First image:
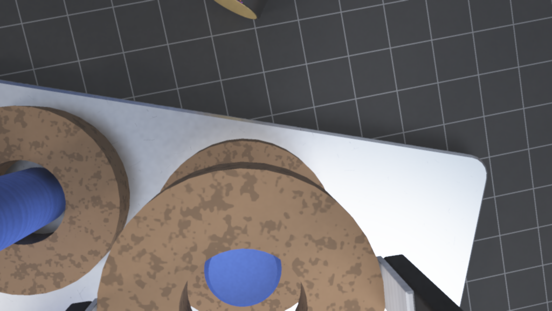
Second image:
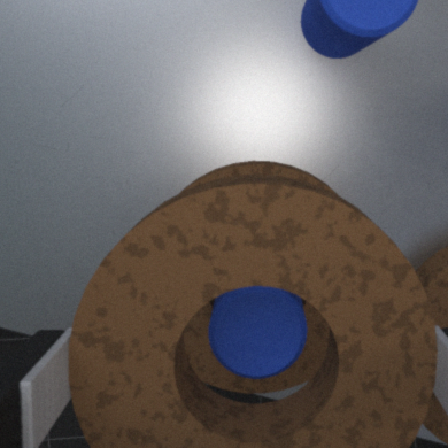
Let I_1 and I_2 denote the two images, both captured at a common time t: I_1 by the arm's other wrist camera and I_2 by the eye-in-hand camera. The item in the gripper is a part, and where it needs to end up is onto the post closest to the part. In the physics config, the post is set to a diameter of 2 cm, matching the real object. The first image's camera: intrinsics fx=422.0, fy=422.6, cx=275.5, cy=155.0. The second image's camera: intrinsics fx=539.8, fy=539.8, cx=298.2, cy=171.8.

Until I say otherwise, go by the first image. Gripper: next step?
It's lined up and straight, so guide it straight on.
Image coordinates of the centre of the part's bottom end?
(244, 287)
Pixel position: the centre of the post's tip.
(243, 271)
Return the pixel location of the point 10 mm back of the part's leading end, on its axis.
(243, 306)
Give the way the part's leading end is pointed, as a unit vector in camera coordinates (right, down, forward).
[-0.06, -0.10, 0.99]
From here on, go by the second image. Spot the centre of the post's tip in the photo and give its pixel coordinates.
(258, 334)
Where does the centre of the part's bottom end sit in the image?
(257, 335)
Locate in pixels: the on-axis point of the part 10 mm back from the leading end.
(257, 359)
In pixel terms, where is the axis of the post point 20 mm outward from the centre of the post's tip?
(257, 384)
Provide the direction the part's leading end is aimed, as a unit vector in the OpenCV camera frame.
[-0.08, -0.12, 0.99]
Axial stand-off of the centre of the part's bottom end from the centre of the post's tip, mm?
5 mm
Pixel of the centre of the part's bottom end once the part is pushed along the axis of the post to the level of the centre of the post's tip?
(257, 324)
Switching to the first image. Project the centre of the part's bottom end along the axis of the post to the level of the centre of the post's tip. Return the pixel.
(244, 279)
